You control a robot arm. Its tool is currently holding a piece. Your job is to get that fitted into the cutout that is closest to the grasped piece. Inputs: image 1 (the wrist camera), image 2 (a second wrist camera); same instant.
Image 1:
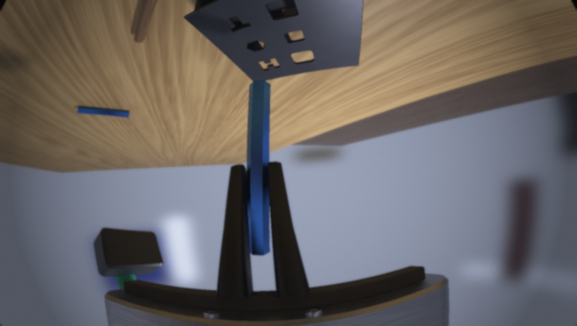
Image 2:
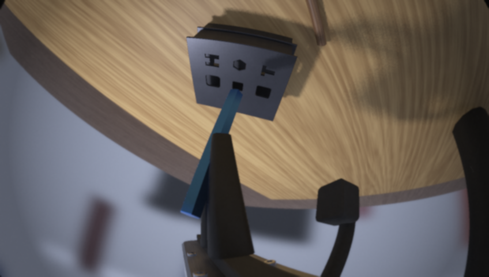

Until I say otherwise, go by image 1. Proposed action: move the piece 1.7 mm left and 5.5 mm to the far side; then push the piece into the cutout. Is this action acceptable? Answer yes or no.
No. Tilt the piece's back end 4.6° right and 2.1° to the near side, pivoting on its leading end. Roll it 16.3° counterclockwise, as seen from its back end. Then make that move, and slide it straight in.

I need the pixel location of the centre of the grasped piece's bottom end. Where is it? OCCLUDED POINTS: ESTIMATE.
(260, 84)

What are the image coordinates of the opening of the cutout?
(255, 46)

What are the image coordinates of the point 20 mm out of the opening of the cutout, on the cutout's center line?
(256, 77)

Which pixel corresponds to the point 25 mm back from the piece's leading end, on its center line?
(258, 135)

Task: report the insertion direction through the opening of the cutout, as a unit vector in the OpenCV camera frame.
[-0.08, -0.99, 0.06]

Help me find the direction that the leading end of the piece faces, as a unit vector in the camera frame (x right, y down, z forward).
[0.00, -1.00, 0.03]

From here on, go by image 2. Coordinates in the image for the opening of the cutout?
(239, 65)

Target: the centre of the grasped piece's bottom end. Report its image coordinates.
(235, 94)

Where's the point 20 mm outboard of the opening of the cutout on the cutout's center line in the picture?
(232, 82)

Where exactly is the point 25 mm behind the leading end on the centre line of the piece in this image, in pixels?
(224, 122)

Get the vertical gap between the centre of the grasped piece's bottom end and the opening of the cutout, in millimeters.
27.0

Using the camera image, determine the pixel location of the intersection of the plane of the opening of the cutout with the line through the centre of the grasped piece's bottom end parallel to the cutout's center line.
(244, 70)

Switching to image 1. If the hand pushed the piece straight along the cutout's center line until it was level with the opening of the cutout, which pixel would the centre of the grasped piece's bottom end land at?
(258, 40)
